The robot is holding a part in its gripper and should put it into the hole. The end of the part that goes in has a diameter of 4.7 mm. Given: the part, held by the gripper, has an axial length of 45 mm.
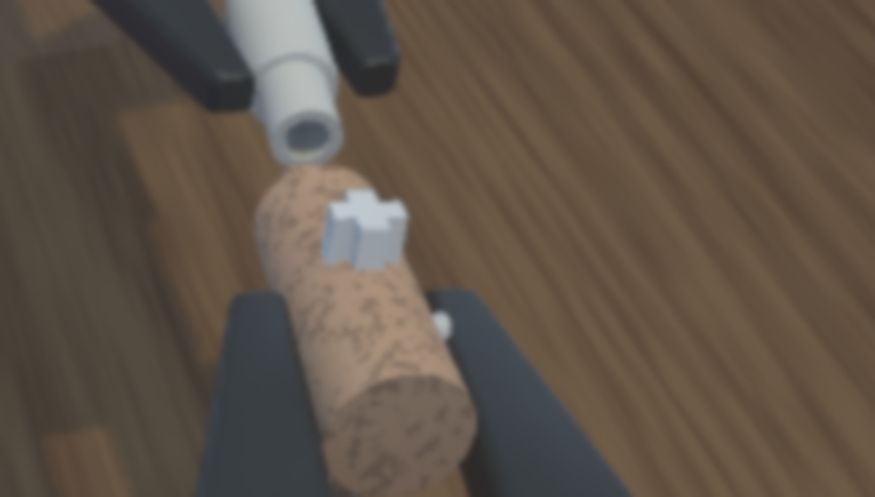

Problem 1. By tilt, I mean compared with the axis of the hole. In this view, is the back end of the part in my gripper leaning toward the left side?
No

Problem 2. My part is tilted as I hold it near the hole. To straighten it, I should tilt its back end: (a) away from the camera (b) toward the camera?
a

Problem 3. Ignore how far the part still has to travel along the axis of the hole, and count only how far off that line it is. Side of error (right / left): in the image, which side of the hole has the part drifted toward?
Left

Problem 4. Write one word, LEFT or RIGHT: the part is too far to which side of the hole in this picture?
LEFT
